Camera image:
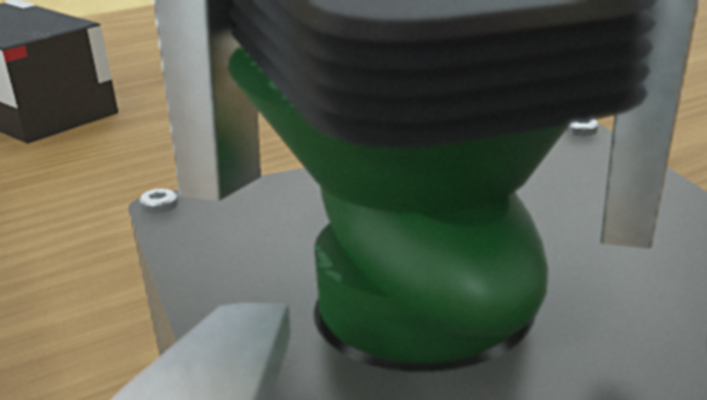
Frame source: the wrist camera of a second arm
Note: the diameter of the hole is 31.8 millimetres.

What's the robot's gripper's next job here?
It's lined up and straight, so guide it straight in.
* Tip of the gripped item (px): [424, 306]
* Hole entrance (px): [424, 307]
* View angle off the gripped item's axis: 58°

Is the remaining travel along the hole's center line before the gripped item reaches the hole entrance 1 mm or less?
Yes
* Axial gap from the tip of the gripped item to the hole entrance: 0.2 mm
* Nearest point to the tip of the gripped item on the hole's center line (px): [424, 305]
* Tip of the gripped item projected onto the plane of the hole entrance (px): [424, 307]
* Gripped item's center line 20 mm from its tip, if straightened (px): [421, 183]
